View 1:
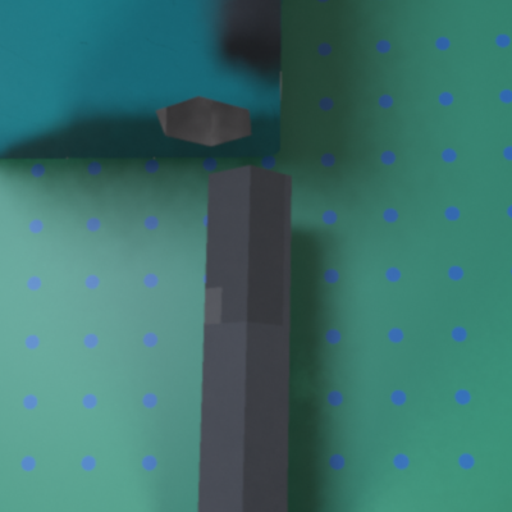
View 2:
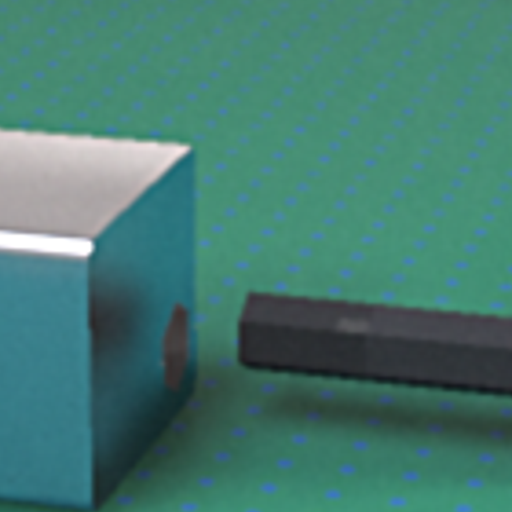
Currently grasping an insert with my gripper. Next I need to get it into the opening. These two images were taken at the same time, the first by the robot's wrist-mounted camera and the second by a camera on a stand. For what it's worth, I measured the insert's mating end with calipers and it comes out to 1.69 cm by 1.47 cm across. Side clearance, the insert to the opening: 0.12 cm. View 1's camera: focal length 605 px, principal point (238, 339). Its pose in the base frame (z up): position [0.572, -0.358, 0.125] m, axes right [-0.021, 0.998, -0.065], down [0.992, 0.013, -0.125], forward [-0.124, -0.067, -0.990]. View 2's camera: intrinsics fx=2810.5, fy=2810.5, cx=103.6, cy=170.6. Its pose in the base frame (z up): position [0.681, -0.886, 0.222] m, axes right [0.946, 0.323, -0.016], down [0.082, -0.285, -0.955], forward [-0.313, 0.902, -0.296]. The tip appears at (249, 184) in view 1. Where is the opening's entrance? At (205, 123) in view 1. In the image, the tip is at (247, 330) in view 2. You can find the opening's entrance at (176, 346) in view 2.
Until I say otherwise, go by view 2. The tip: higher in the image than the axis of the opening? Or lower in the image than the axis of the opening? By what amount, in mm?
4.8 mm higher

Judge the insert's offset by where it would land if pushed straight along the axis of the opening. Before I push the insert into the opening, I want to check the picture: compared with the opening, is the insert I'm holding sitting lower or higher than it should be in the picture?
higher

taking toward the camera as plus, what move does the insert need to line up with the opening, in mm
+7.6 mm

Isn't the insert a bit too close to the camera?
No

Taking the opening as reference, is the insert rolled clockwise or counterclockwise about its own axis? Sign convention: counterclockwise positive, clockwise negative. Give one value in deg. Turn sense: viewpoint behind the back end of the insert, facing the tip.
-3

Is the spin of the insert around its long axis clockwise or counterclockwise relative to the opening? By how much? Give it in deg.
3° clockwise

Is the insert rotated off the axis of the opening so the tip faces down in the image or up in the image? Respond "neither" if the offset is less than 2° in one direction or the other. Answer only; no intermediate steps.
neither
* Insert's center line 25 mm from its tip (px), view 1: (246, 318)
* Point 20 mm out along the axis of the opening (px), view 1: (202, 225)
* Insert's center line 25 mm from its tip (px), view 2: (366, 342)
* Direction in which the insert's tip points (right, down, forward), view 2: [-0.94, -0.08, 0.32]
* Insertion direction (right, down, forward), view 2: [-0.95, -0.08, 0.31]
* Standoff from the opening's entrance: 12.8 mm
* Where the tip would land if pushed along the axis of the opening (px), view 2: (188, 324)
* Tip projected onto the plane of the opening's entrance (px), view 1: (251, 118)

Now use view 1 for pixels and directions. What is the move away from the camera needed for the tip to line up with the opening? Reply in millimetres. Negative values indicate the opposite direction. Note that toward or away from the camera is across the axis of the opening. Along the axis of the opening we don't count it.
2.5
